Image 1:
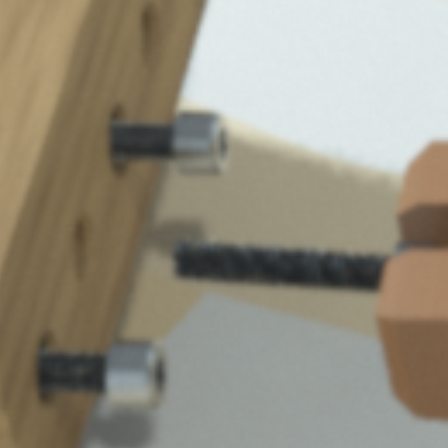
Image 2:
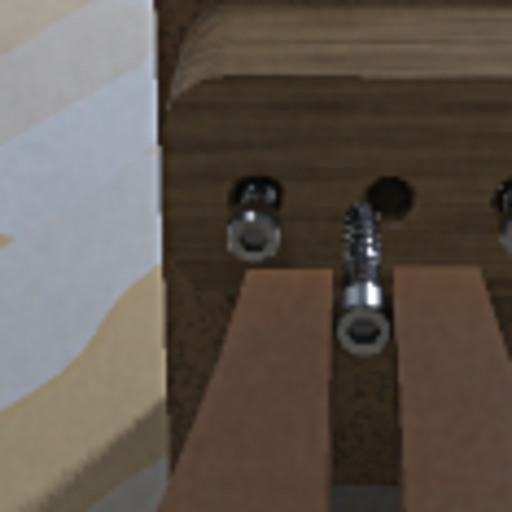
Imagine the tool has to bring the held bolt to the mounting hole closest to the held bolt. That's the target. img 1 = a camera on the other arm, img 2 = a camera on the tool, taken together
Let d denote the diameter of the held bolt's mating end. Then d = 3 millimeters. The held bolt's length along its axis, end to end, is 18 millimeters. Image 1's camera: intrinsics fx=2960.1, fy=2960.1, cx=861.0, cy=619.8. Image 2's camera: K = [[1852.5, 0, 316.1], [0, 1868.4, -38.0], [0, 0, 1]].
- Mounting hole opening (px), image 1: (84, 251)
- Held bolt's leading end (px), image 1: (176, 259)
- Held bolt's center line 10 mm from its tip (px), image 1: (322, 269)
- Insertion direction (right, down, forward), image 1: [-1.00, -0.04, 0.02]
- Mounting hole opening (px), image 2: (389, 202)
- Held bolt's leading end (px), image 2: (361, 217)
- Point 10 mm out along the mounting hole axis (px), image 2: (392, 253)
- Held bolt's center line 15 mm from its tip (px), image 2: (363, 310)
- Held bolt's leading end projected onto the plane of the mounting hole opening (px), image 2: (361, 181)
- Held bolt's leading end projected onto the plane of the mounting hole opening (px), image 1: (71, 255)
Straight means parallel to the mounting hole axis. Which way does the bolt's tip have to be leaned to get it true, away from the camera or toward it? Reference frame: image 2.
Away
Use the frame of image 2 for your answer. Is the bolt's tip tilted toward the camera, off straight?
Yes.
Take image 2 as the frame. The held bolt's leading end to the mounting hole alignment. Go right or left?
Right
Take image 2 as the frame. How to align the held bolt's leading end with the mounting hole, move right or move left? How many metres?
Right, 0.0025 m
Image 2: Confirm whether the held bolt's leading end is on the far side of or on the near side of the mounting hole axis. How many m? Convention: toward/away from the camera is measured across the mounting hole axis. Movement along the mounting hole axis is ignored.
Near side, 0.0020 m
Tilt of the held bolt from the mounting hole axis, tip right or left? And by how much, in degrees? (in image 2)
0°
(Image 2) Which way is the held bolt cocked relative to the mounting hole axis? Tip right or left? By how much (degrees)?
0°
